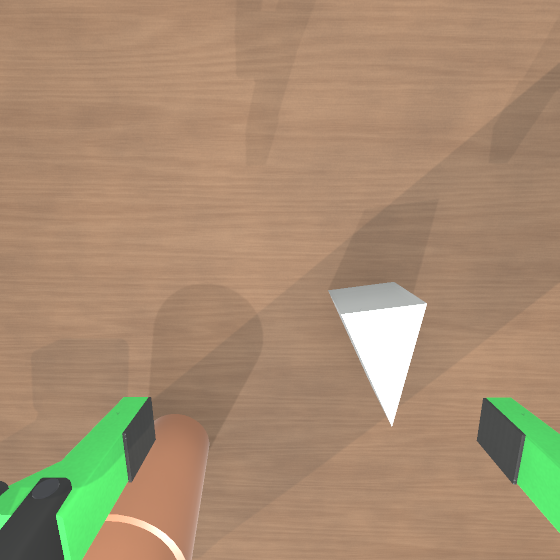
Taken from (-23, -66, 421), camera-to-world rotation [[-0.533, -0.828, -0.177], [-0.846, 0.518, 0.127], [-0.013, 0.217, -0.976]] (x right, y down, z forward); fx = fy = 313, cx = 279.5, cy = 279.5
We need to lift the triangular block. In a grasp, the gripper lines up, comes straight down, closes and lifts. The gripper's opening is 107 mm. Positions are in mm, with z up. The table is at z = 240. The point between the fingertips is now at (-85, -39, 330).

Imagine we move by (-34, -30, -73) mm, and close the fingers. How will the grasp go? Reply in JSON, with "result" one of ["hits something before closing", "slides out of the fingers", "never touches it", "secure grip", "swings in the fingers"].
{"result": "secure grip"}
